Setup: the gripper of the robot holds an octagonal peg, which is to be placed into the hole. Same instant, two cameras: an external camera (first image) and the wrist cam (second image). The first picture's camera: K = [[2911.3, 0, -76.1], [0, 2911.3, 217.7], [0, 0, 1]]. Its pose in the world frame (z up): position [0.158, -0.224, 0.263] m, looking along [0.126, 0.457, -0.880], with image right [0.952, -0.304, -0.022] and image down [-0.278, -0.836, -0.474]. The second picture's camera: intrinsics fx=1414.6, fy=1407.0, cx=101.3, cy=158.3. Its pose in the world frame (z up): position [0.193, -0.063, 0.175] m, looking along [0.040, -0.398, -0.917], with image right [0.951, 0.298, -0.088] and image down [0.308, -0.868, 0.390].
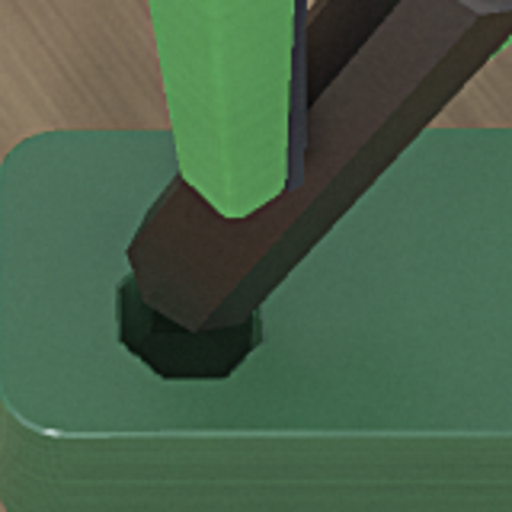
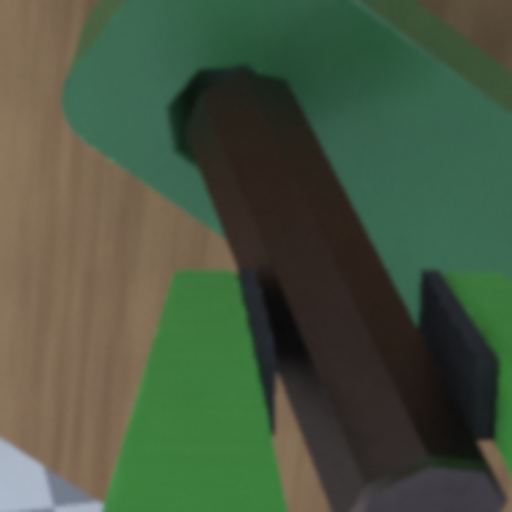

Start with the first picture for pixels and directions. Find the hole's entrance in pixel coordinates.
(190, 313)
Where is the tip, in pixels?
(193, 268)
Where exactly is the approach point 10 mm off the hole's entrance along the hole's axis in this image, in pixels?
(197, 261)
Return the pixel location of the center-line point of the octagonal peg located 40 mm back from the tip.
(382, 49)
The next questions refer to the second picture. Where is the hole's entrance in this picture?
(229, 122)
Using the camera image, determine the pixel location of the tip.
(243, 119)
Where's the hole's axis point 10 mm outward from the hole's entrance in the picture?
(229, 157)
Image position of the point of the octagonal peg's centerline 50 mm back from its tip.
(395, 453)
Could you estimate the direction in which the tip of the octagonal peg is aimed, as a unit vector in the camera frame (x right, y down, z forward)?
[-0.16, -0.55, 0.82]
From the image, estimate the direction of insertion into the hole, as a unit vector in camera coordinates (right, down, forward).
[0.09, -0.39, 0.92]
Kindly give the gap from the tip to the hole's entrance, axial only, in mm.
4.0 mm
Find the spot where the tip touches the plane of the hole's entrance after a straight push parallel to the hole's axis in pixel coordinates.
(243, 106)
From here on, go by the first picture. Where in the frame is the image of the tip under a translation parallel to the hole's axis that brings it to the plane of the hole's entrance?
(190, 289)
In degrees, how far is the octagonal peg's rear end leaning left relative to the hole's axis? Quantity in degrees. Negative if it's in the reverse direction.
-18
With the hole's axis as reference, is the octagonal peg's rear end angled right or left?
Right
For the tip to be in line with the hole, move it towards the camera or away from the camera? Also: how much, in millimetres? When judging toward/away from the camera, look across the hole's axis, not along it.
Towards, 2.4 mm
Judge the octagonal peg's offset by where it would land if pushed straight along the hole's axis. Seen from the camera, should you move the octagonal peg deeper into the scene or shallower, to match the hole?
Shallower
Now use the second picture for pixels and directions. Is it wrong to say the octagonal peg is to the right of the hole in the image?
No
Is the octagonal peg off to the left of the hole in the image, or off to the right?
It's off to the right.
